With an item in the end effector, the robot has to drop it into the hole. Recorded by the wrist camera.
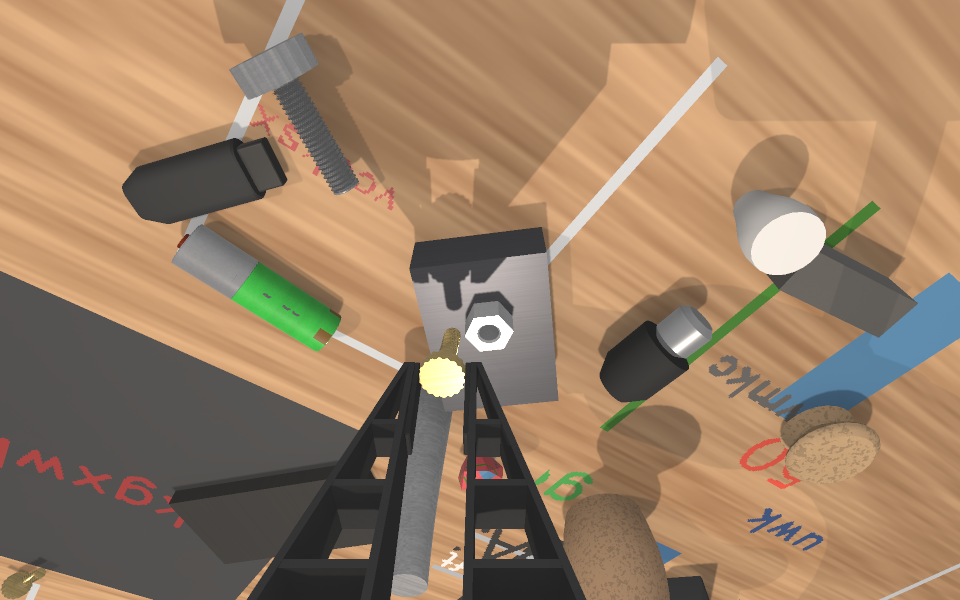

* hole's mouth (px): (489, 333)
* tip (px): (452, 334)
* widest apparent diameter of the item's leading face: 17 px
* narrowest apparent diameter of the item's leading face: 14 px
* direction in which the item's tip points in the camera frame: [0.07, -0.43, 0.90]
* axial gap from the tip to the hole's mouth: 1.5 mm
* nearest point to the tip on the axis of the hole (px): (489, 337)
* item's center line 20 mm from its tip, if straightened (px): (449, 382)
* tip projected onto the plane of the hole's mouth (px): (452, 331)
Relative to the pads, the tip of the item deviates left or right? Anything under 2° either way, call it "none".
right
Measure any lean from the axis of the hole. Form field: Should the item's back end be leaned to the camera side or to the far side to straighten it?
The back end should be leaned 9° to the far side.
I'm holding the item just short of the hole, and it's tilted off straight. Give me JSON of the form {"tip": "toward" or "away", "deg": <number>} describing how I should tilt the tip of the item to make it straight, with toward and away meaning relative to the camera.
{"tip": "toward", "deg": 9}
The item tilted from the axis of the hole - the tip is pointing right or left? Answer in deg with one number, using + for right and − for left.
4
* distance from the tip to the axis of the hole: 10.6 mm
